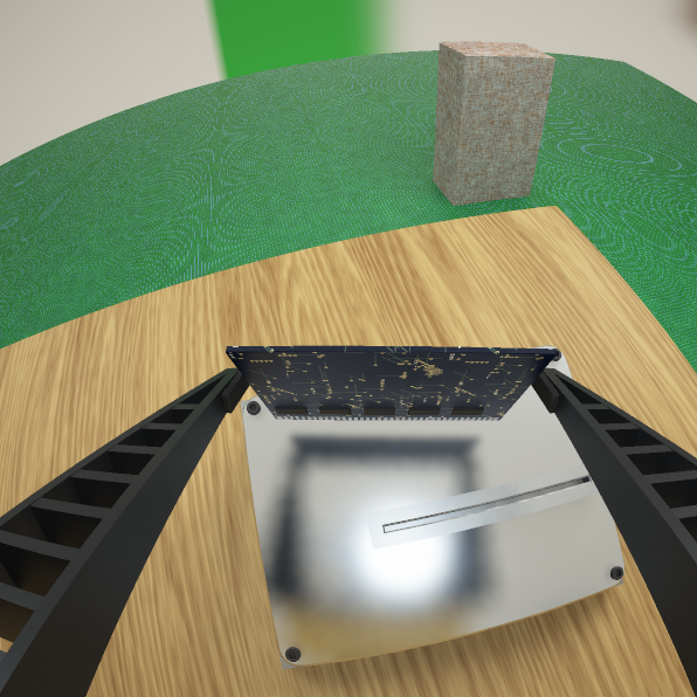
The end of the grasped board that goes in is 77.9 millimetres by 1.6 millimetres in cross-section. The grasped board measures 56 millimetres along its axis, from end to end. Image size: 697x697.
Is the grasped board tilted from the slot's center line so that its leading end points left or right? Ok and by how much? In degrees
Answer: Right, 1°
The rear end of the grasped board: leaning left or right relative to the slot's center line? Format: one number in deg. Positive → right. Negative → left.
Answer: -1
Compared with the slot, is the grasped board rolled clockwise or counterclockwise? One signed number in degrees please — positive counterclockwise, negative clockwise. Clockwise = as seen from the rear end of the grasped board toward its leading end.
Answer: -11
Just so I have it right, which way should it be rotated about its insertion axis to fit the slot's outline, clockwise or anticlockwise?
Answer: Anticlockwise
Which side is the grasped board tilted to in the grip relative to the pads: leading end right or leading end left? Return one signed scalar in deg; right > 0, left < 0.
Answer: -1
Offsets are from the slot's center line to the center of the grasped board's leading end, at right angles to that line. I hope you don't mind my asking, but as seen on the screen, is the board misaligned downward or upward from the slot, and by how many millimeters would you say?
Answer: Upward, 29.4 mm
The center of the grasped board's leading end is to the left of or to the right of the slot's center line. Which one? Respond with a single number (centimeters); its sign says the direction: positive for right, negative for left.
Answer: -3.74
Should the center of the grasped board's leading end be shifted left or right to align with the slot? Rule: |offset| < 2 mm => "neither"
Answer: Right
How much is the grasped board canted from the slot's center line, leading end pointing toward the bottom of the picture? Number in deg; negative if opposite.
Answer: 0
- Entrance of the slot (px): (494, 504)
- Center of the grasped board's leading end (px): (388, 418)
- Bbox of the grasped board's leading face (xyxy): [281, 415, 495, 420]
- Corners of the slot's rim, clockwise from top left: (387, 525), (586, 476), (587, 481), (389, 530)
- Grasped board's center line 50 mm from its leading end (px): (391, 359)
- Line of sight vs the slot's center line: 16°
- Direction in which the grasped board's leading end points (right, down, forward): [-0.02, 0.35, 0.94]
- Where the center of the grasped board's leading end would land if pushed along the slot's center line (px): (387, 424)
